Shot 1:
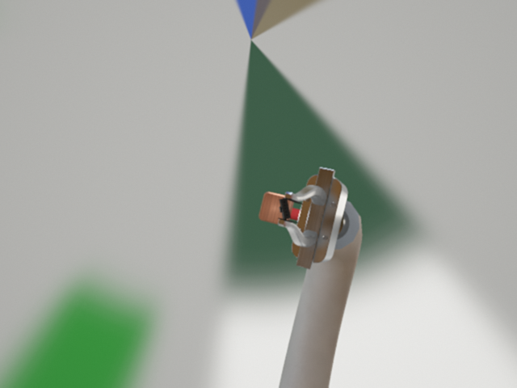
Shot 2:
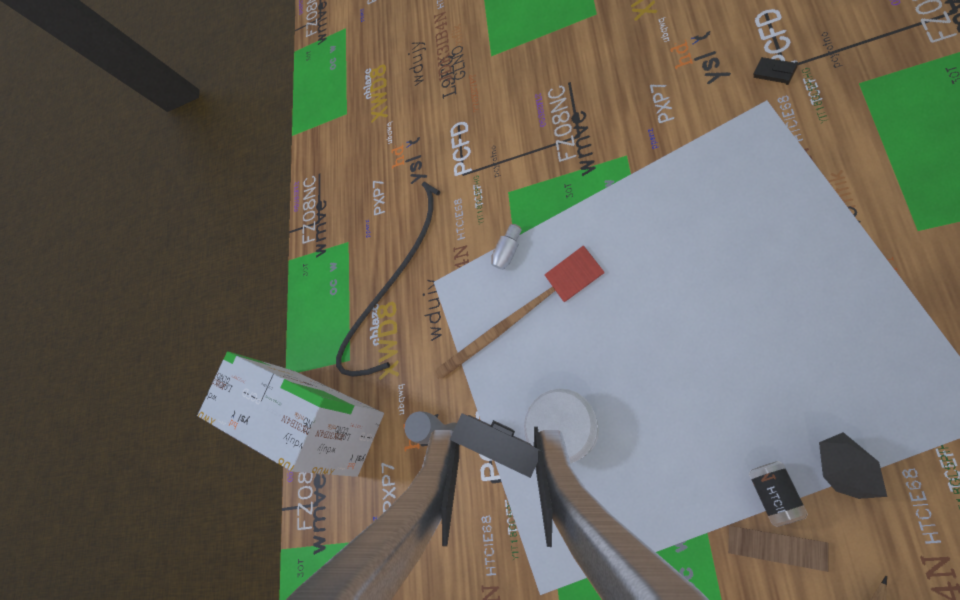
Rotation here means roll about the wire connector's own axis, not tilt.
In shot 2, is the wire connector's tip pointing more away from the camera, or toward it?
Away
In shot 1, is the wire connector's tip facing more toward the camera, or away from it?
Toward
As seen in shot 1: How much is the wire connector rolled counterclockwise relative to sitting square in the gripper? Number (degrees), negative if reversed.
25
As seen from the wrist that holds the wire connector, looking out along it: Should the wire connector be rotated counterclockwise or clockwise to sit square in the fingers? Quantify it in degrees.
25° counterclockwise
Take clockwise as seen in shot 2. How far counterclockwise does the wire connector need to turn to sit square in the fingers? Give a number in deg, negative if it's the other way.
25
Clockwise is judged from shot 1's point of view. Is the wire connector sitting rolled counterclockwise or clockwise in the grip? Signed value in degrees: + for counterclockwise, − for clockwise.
25
